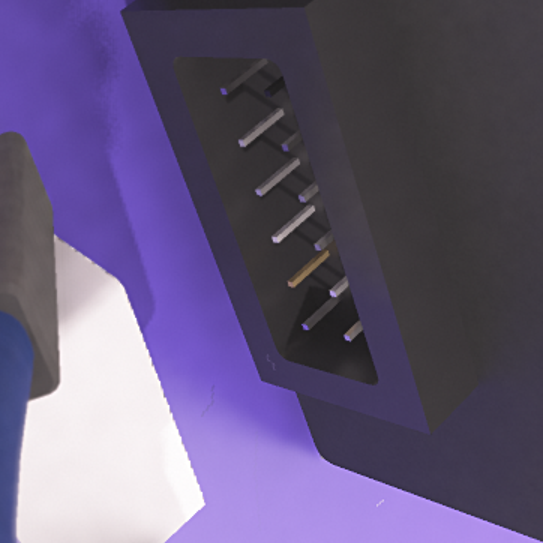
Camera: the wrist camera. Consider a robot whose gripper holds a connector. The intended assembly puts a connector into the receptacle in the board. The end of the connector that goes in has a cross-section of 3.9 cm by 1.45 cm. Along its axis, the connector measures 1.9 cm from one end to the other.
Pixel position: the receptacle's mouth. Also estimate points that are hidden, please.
(278, 227)
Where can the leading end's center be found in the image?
(122, 371)
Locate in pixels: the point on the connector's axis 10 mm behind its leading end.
(48, 436)
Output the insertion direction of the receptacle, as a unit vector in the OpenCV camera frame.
[0.72, -0.60, 0.36]
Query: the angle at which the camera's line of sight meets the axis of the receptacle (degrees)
56°
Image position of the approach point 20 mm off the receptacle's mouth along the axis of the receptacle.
(147, 341)
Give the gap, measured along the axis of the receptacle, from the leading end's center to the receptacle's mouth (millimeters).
22.6 mm
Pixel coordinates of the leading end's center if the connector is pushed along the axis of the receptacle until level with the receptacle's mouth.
(268, 244)
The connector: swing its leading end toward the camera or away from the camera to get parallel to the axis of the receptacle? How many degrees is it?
Away, 10°
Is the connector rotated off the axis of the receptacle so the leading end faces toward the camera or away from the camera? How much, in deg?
Toward, 10°
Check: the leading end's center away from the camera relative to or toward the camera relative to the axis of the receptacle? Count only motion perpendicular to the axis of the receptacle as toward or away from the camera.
Away
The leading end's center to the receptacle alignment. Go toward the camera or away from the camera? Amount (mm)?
Toward, 3.5 mm
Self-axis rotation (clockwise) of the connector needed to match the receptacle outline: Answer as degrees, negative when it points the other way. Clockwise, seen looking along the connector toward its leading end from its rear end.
-18
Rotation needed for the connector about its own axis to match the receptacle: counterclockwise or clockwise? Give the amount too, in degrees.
Counterclockwise, 18°
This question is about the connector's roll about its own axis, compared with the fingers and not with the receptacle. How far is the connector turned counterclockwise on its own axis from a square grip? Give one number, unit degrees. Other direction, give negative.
-20
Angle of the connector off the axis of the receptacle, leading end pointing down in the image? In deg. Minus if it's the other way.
-1
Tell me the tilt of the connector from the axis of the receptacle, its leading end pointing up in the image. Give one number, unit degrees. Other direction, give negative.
+1
